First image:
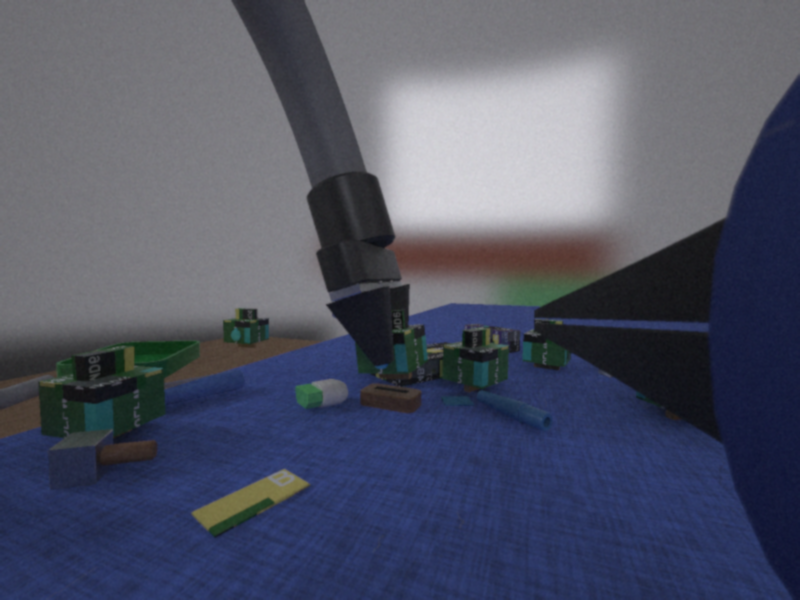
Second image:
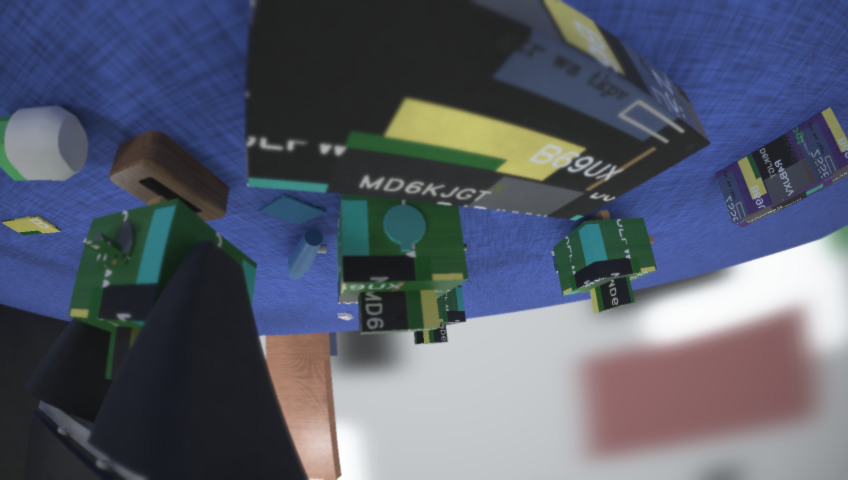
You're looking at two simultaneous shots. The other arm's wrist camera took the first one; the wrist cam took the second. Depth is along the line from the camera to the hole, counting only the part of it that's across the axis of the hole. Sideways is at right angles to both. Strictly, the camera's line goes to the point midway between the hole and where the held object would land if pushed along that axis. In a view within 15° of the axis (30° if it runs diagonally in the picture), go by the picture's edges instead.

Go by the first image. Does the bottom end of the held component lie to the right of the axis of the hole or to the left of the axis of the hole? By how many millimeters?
3.1 mm right
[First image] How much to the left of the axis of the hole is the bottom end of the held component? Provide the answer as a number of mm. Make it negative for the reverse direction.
-3.1
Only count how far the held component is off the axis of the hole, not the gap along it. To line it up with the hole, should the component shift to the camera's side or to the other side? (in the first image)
the camera's side
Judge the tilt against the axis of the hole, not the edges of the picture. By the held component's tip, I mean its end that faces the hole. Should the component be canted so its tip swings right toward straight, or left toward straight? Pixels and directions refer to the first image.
Left
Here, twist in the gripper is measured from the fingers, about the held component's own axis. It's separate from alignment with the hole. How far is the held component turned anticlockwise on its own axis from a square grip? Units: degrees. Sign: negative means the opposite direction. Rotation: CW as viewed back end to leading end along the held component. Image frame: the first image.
-13
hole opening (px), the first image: (391, 389)
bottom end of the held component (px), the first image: (395, 377)
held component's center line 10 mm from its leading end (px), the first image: (394, 365)
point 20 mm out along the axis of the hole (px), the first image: (391, 364)
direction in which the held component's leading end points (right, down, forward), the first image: [0.10, 0.99, 0.05]
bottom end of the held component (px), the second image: (180, 217)
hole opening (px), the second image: (171, 197)
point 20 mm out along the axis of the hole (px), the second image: (162, 253)
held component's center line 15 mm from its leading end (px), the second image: (170, 260)
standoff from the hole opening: 8.0 mm
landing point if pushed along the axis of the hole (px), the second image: (184, 195)
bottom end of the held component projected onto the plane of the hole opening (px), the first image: (395, 387)
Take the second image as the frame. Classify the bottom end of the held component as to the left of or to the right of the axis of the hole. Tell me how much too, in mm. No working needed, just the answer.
4.4 mm right
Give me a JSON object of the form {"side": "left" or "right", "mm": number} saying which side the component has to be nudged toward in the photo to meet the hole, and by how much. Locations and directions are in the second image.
{"side": "left", "mm": 4.4}
